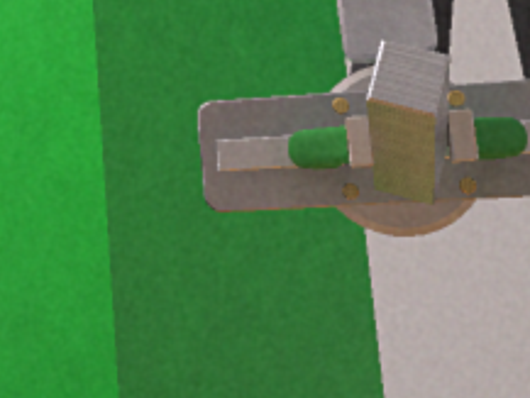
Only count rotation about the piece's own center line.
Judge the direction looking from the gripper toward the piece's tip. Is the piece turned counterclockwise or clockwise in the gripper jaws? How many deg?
Counterclockwise, 20°
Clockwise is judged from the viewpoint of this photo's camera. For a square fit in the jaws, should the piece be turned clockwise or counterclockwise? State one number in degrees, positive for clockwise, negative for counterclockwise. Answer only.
-20
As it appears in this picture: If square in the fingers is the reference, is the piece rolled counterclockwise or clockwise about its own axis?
Clockwise
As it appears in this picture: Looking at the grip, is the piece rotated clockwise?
Yes
